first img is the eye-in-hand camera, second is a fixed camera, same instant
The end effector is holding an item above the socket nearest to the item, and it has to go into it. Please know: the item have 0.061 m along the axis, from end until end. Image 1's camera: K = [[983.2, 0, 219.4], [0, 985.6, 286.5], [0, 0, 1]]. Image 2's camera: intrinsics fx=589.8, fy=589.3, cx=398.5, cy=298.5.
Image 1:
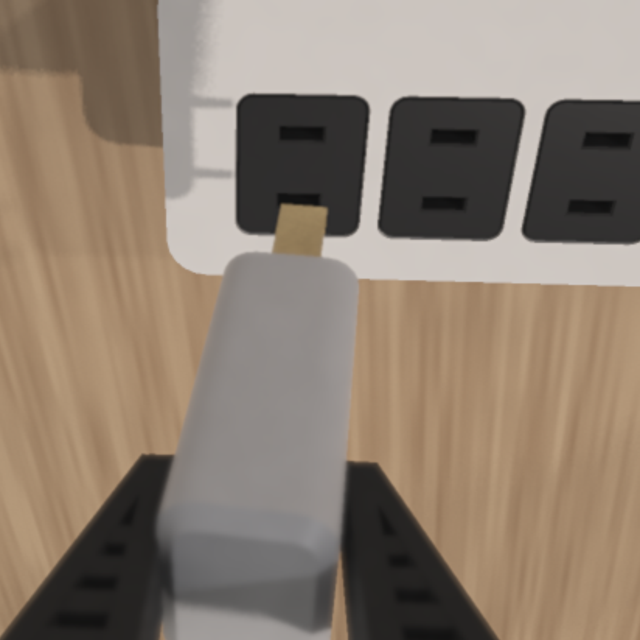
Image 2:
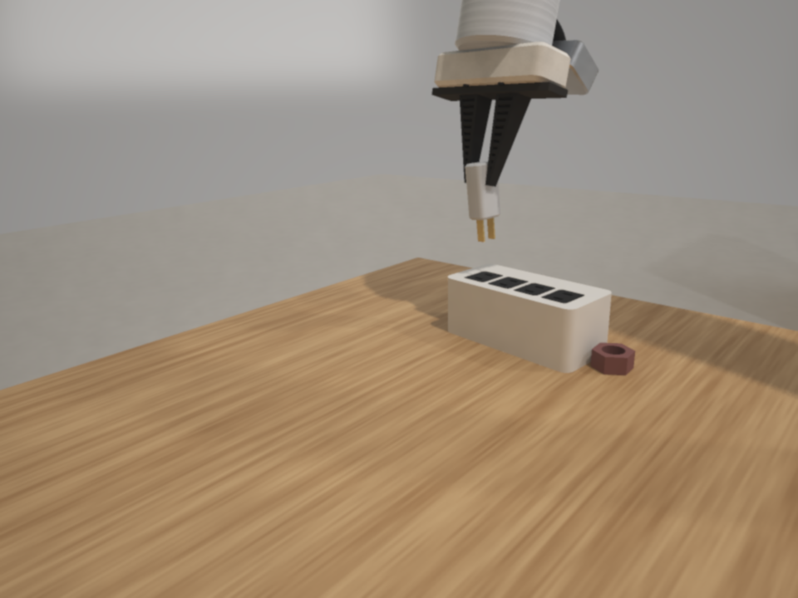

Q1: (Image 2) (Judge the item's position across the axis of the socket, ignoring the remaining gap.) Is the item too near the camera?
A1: No

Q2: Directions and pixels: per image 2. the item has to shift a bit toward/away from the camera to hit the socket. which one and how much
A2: toward, 2.8 mm

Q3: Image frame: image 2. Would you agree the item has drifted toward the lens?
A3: No

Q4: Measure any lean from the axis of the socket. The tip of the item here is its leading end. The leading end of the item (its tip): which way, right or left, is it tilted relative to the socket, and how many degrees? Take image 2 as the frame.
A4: Right, 5°

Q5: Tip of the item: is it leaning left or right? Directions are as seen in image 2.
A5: Right.

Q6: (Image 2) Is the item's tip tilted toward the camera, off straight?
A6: Yes.

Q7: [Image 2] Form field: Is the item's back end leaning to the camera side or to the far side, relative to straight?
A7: The back end leans 3° to the far side.

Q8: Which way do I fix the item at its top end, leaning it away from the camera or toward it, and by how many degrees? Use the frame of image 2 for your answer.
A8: Toward the camera, 3°

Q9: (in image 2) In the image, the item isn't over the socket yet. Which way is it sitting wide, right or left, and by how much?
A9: Right, 2.0 mm

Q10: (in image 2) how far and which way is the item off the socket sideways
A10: 2.0 mm right

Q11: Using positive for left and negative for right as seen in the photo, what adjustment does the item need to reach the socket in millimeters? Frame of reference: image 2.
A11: +2.0 mm
